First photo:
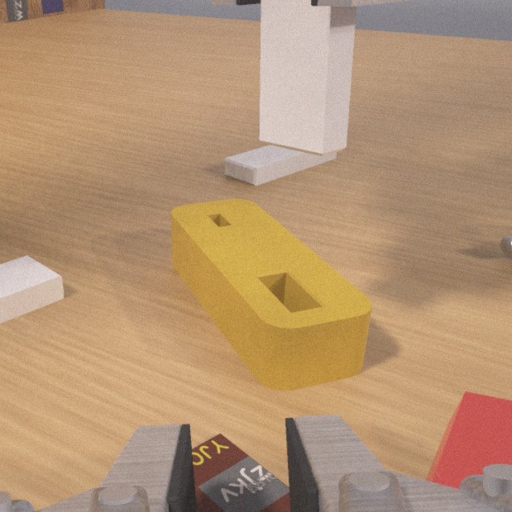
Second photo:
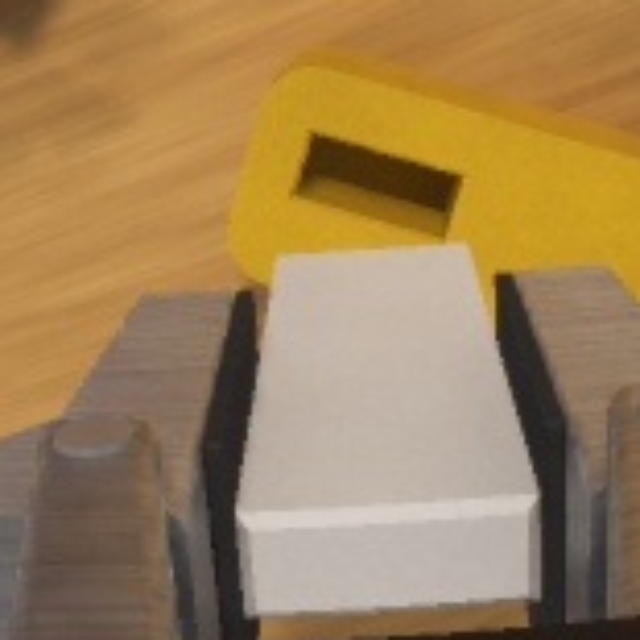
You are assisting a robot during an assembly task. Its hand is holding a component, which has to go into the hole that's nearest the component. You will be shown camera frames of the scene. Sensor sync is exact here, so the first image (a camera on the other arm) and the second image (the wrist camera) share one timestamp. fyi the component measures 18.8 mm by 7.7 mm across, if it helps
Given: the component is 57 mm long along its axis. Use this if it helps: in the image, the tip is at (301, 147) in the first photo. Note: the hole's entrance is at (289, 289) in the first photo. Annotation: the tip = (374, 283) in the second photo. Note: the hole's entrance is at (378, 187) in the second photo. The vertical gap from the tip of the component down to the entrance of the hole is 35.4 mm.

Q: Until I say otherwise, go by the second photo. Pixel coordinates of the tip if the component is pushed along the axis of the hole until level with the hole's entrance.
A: (388, 196)

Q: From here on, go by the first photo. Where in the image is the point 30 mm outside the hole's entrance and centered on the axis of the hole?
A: (299, 173)

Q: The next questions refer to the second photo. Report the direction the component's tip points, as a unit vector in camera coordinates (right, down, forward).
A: [0.05, -0.15, 0.99]

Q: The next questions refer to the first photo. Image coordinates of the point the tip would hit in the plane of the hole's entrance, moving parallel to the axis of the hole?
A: (289, 286)

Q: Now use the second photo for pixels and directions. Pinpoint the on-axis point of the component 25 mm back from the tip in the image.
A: (379, 376)

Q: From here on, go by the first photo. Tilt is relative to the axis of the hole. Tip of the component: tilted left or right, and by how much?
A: Right by 2.7°

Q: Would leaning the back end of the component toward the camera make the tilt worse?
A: No

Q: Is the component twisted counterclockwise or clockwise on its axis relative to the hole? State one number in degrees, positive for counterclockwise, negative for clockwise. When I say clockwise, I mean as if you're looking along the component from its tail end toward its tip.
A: 19.9

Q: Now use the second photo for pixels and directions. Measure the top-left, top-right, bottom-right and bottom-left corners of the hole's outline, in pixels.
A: (312, 133), (464, 178), (444, 241), (294, 196)

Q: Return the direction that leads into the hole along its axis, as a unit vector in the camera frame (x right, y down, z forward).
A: [0.12, -0.15, 0.98]

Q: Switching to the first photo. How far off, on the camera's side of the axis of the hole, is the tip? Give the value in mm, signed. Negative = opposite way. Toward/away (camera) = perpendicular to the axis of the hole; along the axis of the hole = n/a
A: -1.6

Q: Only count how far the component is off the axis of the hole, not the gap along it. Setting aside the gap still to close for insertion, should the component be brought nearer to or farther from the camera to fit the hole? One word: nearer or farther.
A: nearer

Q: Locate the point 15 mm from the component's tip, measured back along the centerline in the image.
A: (304, 76)

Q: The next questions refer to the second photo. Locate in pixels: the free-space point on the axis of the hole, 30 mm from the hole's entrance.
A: (365, 257)
